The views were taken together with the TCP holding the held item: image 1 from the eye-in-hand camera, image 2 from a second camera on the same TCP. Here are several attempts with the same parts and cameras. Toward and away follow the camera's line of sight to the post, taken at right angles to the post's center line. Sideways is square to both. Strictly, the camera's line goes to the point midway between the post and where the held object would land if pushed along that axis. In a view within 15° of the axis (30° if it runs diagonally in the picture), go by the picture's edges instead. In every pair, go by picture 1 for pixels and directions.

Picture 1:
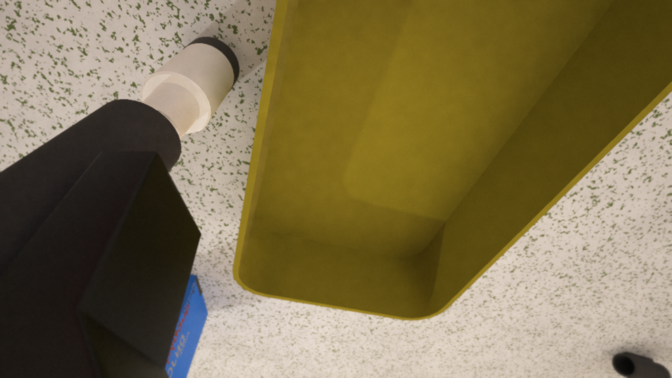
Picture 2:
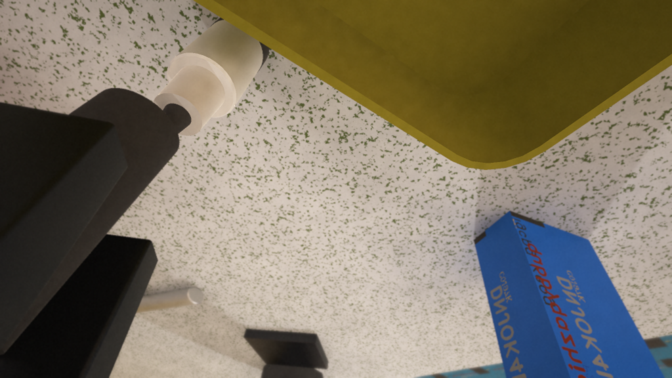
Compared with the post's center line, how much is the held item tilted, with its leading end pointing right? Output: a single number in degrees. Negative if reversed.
2

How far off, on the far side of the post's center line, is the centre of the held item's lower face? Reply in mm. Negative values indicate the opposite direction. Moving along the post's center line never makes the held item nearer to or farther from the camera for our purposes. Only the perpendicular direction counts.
-4.1

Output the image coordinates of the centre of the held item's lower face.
(140, 137)

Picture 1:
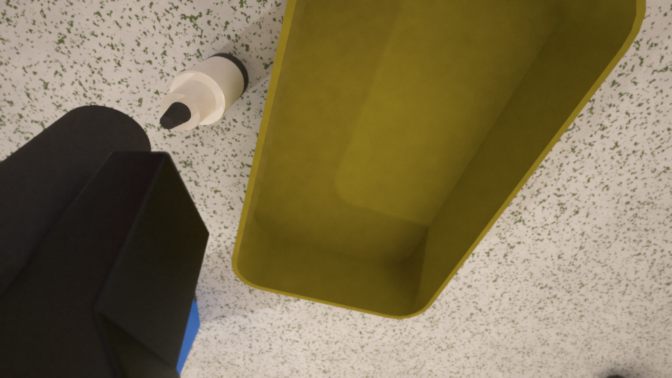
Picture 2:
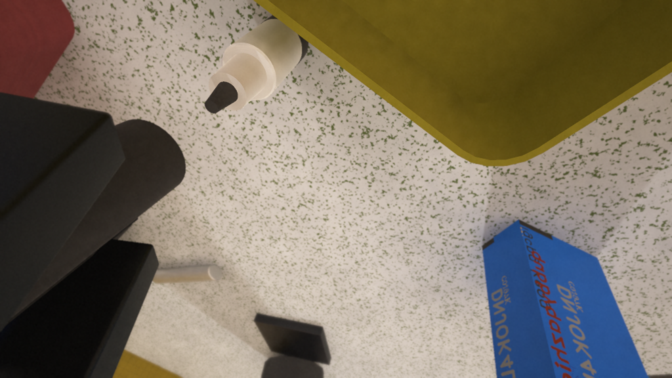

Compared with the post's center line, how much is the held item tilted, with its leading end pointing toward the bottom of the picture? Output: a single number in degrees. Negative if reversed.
-8

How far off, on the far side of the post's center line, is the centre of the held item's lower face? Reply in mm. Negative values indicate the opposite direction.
0.6

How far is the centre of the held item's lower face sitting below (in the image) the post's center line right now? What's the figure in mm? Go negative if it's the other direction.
-4.2

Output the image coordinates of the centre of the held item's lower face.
(106, 143)
